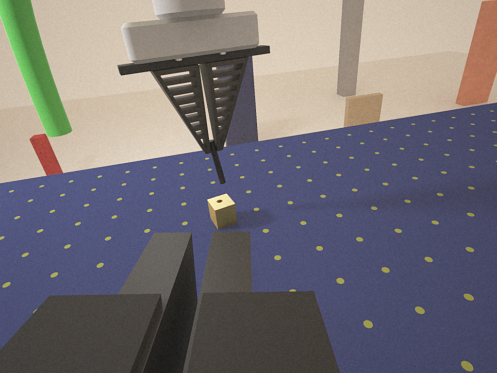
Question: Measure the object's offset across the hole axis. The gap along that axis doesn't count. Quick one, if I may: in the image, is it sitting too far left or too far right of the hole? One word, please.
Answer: right
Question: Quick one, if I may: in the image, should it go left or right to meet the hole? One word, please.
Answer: left
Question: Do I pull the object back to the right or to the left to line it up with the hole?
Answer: left
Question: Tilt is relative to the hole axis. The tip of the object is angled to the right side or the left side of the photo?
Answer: It is angled to the right side.
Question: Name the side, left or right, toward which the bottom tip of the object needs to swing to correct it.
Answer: left
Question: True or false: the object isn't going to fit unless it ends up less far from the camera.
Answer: True
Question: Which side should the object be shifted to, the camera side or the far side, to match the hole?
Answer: The camera side, 10.1 mm.
